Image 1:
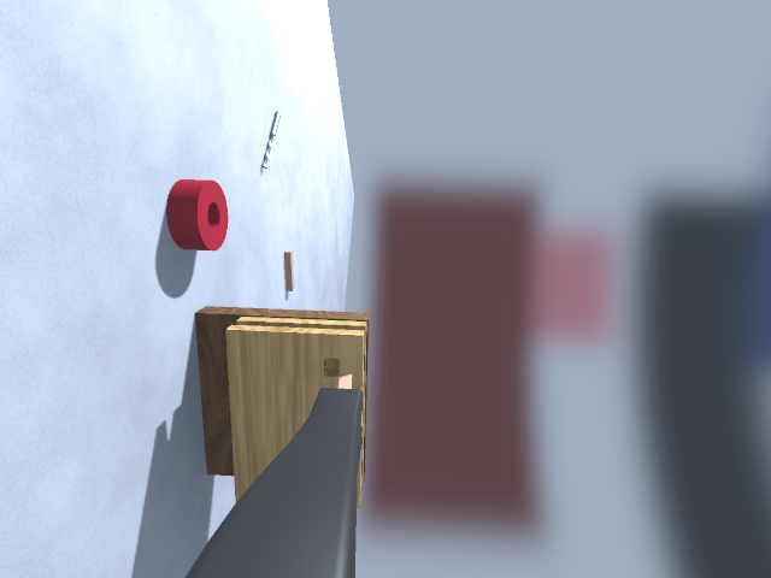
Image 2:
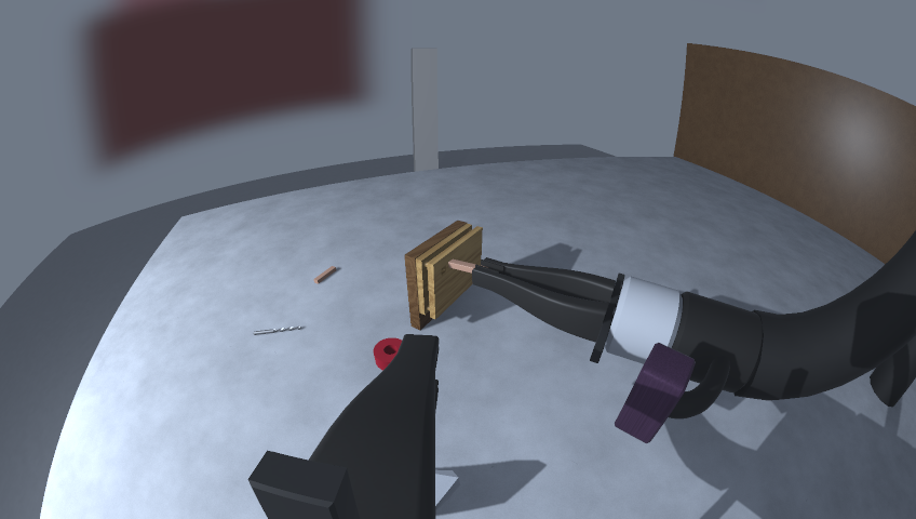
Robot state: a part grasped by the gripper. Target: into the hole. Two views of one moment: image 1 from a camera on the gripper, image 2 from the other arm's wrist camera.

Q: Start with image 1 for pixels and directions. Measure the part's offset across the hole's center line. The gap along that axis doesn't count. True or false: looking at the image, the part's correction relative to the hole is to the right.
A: False

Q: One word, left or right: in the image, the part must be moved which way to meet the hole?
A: left

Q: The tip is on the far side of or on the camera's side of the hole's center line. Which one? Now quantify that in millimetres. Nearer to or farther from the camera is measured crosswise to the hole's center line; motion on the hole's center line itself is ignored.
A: far side, 2.0 mm

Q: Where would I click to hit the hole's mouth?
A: (331, 367)

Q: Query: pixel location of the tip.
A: (345, 382)

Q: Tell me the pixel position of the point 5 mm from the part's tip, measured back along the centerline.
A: (344, 387)

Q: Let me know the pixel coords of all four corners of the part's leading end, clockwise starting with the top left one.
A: (339, 373), (352, 374), (351, 390), (338, 389)

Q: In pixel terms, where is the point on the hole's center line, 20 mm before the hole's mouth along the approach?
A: (322, 390)

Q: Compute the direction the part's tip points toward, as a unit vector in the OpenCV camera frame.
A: [-0.06, -0.22, 0.97]

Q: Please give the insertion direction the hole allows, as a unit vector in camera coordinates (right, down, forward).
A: [0.03, -0.23, 0.97]

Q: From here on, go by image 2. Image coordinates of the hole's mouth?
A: (443, 270)

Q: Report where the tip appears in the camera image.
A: (450, 263)

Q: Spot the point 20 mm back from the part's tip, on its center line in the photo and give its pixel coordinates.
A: (471, 268)

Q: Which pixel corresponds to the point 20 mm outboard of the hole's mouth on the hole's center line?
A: (464, 277)

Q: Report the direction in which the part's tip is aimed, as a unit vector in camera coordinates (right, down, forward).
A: [-0.85, -0.19, 0.50]

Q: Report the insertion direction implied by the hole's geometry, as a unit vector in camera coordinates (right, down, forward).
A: [-0.85, -0.27, 0.45]

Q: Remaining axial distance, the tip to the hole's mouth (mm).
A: 4.5 mm

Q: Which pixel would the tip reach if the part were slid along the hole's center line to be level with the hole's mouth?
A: (446, 261)

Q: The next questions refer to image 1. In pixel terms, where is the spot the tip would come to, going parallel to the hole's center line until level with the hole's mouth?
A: (346, 377)

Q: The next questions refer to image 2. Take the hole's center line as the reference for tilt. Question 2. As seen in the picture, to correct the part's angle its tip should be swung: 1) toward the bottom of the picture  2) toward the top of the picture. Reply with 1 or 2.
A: 2

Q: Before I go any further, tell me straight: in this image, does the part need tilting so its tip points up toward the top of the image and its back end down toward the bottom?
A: Yes
